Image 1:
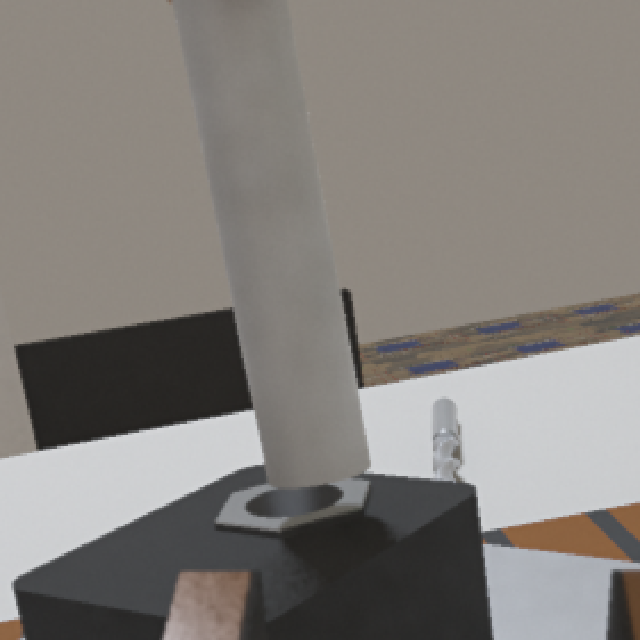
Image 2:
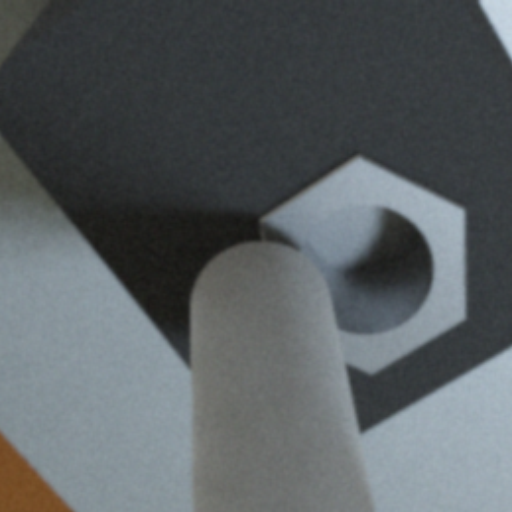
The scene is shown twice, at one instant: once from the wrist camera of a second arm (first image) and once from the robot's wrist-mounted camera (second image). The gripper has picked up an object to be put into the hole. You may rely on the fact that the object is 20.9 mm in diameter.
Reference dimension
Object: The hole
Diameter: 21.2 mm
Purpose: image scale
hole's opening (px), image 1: [294, 500]
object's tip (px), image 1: [320, 473]
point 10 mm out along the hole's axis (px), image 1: [286, 455]
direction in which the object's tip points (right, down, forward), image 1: [0.15, 0.95, 0.27]
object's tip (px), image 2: [261, 309]
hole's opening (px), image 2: [365, 271]
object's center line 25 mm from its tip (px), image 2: [269, 385]
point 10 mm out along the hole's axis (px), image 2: [366, 298]
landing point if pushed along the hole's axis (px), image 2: [264, 283]
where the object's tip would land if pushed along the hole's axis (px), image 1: [326, 517]
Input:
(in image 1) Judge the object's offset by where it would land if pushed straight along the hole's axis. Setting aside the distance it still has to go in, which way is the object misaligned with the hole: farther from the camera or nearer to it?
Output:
Nearer
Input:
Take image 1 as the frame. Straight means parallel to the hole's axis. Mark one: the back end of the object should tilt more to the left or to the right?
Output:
right
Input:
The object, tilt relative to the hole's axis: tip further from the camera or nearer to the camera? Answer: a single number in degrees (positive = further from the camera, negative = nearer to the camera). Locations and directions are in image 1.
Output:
-5
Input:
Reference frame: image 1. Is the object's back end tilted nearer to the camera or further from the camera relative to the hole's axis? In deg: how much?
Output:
5° further
